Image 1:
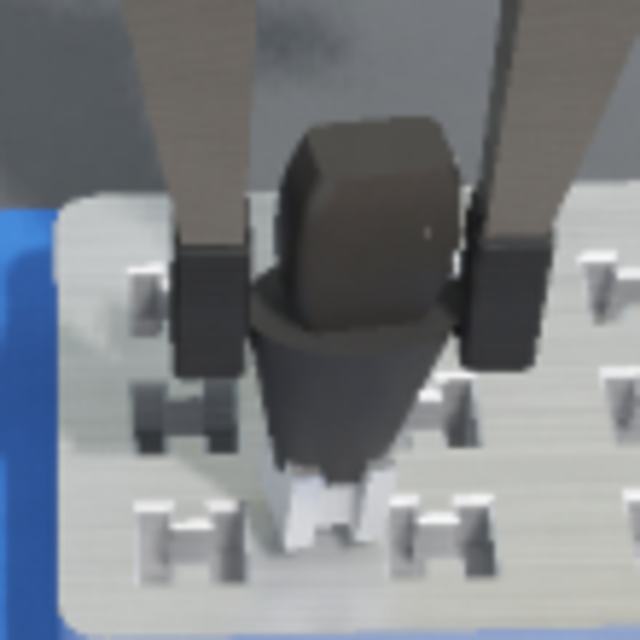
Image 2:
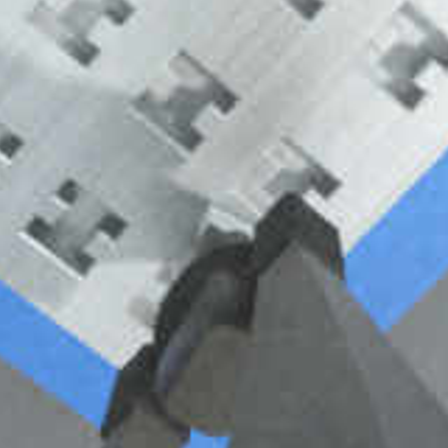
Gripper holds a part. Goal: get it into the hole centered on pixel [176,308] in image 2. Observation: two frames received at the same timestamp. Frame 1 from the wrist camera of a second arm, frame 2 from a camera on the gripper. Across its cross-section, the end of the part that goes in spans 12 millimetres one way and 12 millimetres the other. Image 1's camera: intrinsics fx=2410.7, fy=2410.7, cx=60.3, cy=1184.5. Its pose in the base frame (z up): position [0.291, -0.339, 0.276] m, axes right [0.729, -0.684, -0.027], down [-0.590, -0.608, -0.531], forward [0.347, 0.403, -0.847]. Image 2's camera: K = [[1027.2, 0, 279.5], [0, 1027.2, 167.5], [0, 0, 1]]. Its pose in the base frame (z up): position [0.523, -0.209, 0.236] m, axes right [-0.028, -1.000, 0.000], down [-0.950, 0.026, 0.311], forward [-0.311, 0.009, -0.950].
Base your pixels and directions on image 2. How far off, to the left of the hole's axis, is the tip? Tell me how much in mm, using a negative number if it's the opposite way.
-6
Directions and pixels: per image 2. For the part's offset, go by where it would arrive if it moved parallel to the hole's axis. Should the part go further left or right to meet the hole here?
left
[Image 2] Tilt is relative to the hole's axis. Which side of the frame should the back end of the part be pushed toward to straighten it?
Left
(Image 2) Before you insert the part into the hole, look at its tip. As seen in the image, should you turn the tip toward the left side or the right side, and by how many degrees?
The right side, 2 degrees
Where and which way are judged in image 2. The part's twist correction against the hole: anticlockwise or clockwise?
The twist correction is clockwise.
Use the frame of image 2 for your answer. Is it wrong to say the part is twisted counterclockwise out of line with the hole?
No
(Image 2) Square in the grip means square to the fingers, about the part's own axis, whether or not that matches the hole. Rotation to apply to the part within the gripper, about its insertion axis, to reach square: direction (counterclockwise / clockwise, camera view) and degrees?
clockwise, 11°
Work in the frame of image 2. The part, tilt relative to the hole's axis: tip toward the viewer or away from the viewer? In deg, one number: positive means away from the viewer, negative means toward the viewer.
3
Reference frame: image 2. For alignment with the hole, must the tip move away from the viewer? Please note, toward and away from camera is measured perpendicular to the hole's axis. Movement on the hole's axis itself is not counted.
yes
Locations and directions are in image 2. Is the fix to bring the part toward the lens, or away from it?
Away from the lens, 14 mm.
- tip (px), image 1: (320, 510)
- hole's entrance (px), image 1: (192, 543)
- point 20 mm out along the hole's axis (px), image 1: (195, 406)
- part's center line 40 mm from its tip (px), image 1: (370, 209)
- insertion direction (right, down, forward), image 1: [0.03, 0.53, 0.85]
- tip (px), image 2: (225, 249)
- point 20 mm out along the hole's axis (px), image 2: (163, 365)
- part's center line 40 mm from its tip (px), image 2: (220, 356)
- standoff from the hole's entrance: 3 mm
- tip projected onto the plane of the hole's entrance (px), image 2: (226, 242)
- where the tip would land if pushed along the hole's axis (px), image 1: (319, 531)
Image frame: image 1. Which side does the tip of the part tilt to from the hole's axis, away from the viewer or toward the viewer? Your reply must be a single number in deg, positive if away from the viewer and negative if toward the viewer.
-1
